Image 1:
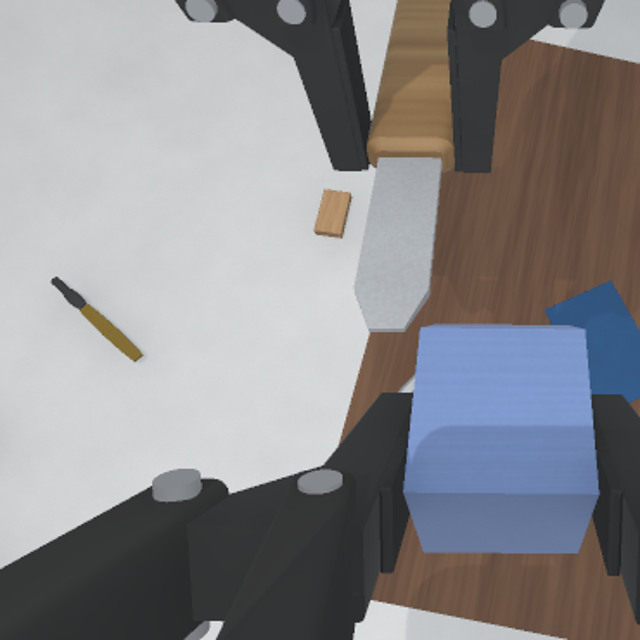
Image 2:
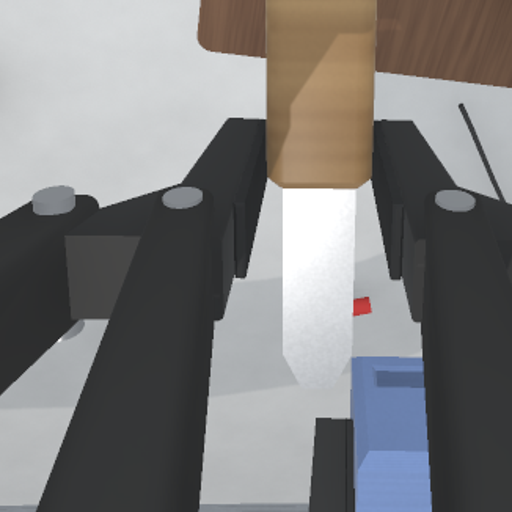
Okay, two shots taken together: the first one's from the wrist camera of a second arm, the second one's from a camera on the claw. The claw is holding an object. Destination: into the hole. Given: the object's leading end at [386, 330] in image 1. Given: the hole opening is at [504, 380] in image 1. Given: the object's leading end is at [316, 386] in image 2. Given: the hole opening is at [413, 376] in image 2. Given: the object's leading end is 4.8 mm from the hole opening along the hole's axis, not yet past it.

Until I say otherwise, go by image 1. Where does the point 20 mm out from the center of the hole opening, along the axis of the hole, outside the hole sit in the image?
[504, 289]
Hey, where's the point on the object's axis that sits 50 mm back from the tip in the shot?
[413, 138]
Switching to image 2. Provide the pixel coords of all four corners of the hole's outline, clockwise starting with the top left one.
[375, 367], [447, 369], [452, 385], [377, 384]
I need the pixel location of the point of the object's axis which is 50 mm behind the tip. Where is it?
[319, 143]
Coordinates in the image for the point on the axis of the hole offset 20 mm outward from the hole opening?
[417, 291]
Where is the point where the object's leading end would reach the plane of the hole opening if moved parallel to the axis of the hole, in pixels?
[316, 407]
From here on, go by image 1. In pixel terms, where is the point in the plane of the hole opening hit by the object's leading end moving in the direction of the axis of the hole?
[382, 354]
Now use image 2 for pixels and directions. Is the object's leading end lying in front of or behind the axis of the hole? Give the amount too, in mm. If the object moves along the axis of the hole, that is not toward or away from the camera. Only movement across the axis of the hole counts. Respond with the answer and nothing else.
In front, 10.2 mm
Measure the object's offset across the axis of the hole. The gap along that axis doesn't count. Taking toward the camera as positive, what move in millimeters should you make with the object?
-10.2 mm
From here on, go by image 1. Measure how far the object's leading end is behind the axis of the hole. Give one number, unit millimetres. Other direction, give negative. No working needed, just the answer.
-6.4
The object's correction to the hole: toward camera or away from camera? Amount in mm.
Away from camera, 6.4 mm.
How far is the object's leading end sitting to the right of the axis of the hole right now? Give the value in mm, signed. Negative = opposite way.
-21.0
